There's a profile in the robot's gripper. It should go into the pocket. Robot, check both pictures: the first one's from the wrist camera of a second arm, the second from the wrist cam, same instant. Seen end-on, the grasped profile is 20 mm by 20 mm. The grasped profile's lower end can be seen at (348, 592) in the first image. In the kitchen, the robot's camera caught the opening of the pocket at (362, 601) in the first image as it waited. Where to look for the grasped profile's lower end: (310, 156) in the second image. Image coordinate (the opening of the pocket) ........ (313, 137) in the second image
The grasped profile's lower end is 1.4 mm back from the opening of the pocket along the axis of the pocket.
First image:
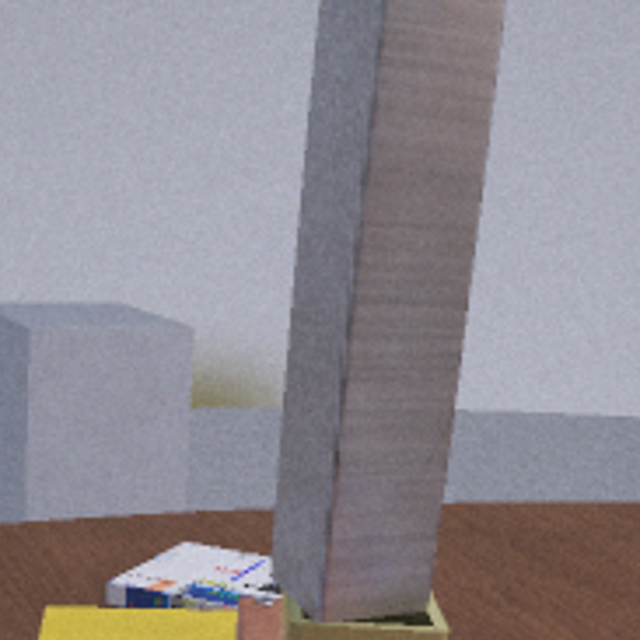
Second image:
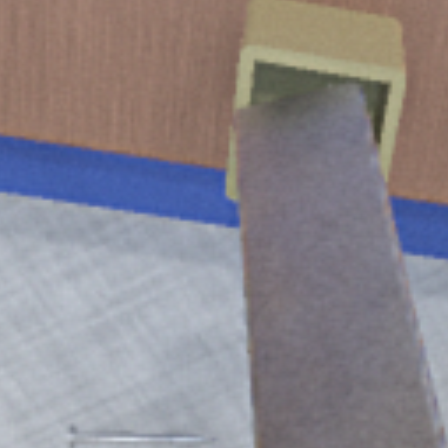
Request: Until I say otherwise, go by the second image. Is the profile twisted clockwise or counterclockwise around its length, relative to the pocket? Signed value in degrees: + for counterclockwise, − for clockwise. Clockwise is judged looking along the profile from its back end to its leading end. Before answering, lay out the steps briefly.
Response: Across its leading end, its midline runs from (247, 171) to (374, 141)
Matched to the pocket, that would run from (245, 148) to (374, 164)
So it's rolled about 21° counterclockwise
Answer: +21

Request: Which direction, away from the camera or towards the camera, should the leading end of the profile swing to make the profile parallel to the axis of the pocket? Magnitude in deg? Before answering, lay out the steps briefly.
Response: If it were straight, the profile would be seen about 24° from end-on
It's seen about 25° from end-on
Its back end leans 25 - 24 = 1° away from the camera, so its leading end points towards the camera
Answer: Away, 1 degree

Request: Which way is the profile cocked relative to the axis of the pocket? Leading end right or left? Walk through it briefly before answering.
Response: Leading end at (310, 156)
50 mm back along its center line: (337, 326)
If it were straight, that would be at (303, 320)
The difference has a component of 33.6 px right
At about 7.87 px/mm, that's 33.6 / 7.87 = 4.3 mm
Its back end leans asin(4.3 / 50) = 5° that way, so its leading end points left
Answer: Left

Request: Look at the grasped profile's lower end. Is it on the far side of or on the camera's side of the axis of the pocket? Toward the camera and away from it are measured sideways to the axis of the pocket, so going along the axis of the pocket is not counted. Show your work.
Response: The second image: leading end at (310, 156), pocket at (313, 137)
The first image: leading end at (348, 592), pocket at (362, 601)
Let g be the gap along the axis, d the offset away from the second image's camera, and s the offset to the right in the second image
s ≈ -0.3 mm
In the second image it looks 2.9 mm out along the axis: 0.39 g + 0.92 d = 2.9
In the first image it looks 1.3 mm out along the axis: 0.95 g - 0.07 d - 0.31 s = 1.3
Solving: g = 1.5 mm, d = 2.5 mm
Answer: Far side
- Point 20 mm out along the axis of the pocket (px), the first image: (374, 482)
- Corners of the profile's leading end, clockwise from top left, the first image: (267, 574), (374, 564), (431, 611), (317, 624)
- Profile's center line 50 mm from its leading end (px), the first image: (380, 285)
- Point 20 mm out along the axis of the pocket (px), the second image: (310, 194)
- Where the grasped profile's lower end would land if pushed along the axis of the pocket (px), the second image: (310, 152)
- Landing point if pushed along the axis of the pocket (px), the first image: (347, 600)
